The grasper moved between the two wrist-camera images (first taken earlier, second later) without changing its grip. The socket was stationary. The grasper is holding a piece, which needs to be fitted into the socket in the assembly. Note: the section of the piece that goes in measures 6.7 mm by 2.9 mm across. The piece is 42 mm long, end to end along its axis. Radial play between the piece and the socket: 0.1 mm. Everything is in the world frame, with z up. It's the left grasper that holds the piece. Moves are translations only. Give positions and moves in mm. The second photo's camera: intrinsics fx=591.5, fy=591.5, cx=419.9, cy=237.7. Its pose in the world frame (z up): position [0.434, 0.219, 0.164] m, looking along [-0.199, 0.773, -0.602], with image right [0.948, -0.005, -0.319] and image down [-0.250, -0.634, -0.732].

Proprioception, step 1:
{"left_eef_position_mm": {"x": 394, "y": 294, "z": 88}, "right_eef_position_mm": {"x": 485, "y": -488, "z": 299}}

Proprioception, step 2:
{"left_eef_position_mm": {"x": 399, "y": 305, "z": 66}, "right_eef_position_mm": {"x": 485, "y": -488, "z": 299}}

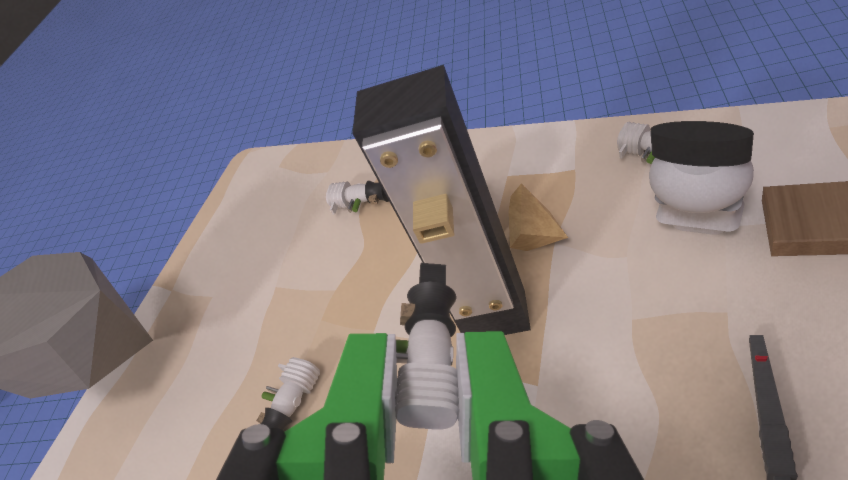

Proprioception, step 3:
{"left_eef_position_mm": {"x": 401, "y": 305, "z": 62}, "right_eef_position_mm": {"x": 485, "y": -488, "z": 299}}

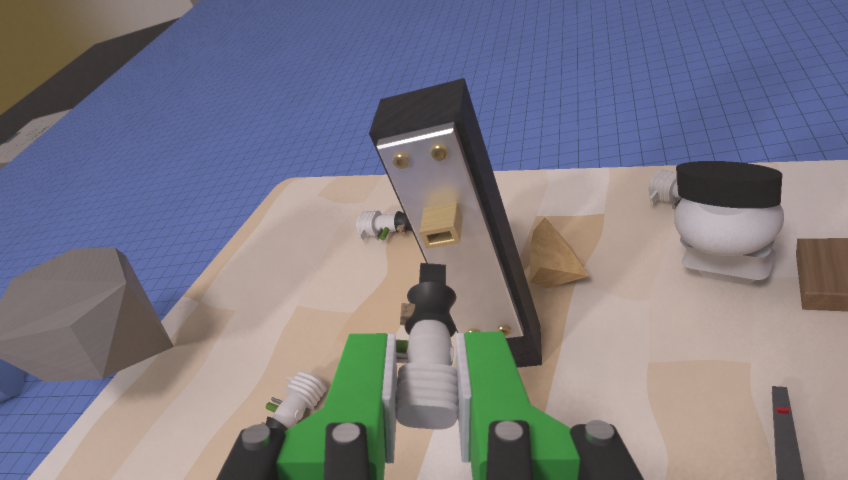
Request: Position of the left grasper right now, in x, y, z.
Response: {"x": 401, "y": 305, "z": 62}
